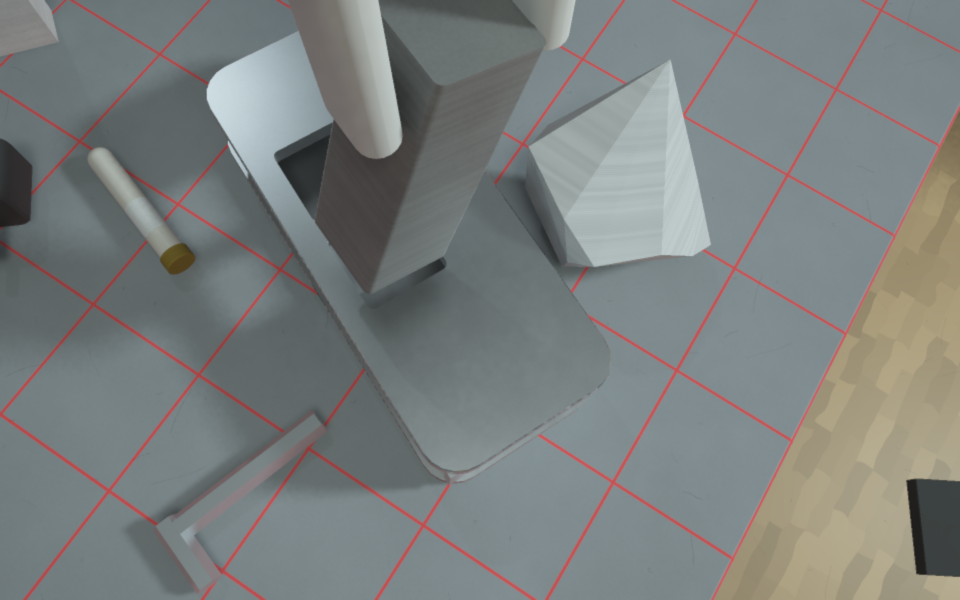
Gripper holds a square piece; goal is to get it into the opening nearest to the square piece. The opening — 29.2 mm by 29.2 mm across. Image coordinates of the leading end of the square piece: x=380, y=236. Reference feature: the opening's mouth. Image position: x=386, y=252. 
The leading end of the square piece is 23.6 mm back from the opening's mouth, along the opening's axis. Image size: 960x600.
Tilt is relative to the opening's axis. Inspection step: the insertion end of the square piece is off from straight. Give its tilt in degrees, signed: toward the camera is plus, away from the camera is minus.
6.6°

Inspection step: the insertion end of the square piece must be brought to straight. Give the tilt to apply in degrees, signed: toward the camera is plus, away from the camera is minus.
-6.6°

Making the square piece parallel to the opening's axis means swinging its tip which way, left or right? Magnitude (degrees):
right, 14.3 degrees

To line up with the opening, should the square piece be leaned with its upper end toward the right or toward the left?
Its upper end should be leaned toward the left.

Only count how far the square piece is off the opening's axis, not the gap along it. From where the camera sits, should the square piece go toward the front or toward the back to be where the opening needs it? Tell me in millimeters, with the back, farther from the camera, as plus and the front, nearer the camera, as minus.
+4 mm

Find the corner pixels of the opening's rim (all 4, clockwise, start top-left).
x=324, y=238, x=402, y=195, x=449, y=265, x=370, y=311

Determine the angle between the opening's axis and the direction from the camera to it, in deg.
21.7 degrees

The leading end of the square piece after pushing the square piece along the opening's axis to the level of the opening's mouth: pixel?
x=385, y=264
